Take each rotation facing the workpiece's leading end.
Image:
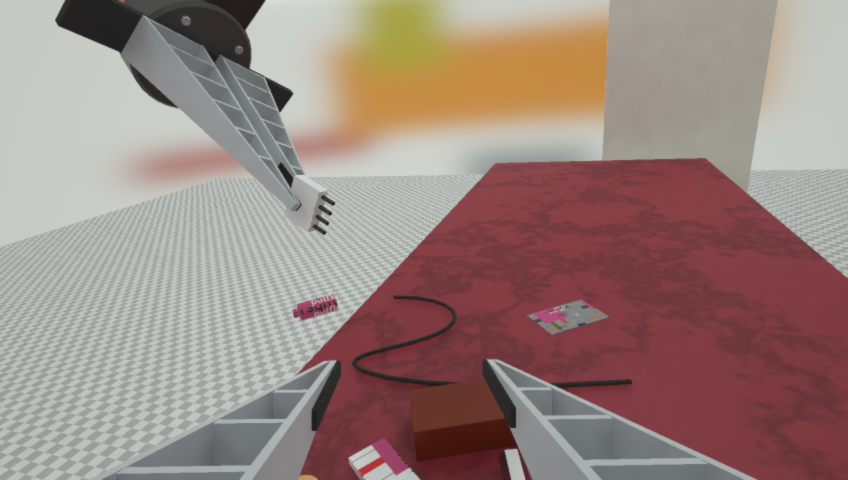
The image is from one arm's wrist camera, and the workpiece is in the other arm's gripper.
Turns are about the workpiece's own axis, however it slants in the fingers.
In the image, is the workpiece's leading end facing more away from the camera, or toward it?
toward
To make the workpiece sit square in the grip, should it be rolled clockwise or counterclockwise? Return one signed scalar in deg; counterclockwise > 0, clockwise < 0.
-15
